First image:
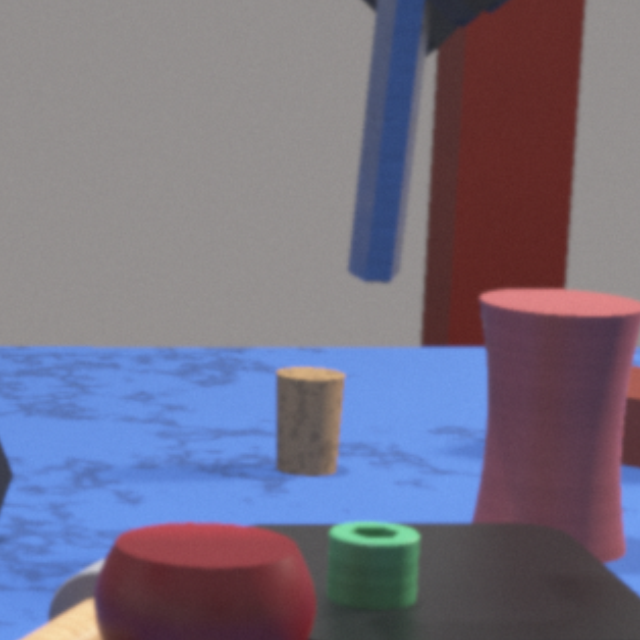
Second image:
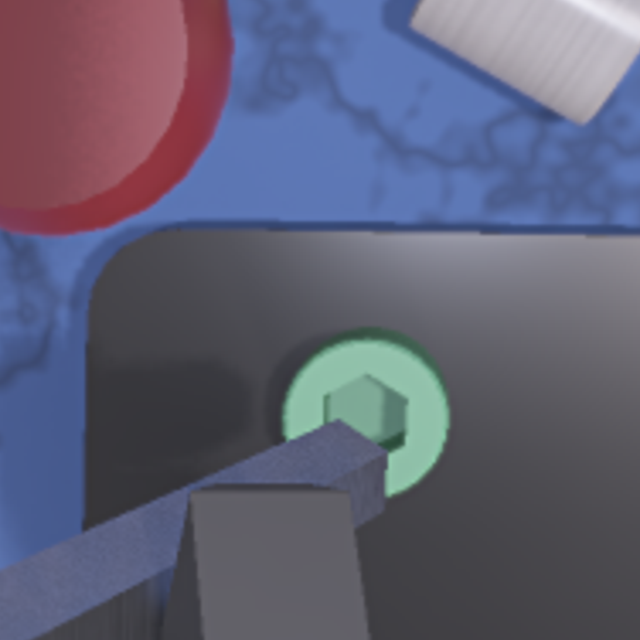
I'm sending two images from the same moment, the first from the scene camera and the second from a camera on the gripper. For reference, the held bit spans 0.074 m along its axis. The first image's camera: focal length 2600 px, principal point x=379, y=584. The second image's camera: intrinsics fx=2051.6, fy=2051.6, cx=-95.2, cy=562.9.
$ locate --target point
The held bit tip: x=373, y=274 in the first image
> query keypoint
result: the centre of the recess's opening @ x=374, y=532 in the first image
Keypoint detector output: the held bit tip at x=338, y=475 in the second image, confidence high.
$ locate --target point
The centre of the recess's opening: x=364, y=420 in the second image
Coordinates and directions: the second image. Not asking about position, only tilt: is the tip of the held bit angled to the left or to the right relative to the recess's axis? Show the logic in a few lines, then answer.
Tip at x=338, y=475
50 mm back along its center line: x=92, y=604
If it were straight, that would be at x=294, y=620
The difference has a component of 205.5 px to the left
At about 16.17 px/mm, that's 205.5 / 16.17 = 12.7 mm
Its tail end leans asin(12.7 / 50) = 15° that way, so its tip points to the right
Answer: Right
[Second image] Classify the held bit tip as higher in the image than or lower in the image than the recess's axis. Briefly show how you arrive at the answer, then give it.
Tip at x=338, y=475, recess at x=364, y=420
Gap along the axis ≈ 49.4 mm
Pushed straight in, it lands at x=363, y=393
Its miss has a component of 26.6 px toward the top of the picture
Scale that way ≈ 9.3 px/mm
Offset = 26.6 / 9.3 = 2.9 mm
Answer: Higher
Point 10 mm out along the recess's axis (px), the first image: x=377, y=481
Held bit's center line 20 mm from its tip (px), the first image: x=384, y=173
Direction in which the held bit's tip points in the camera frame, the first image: [-0.11, 0.87, 0.49]
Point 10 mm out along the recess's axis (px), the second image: x=360, y=435
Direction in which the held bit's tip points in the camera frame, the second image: [0.49, -0.20, 0.85]
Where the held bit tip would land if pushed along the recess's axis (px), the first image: x=360, y=532
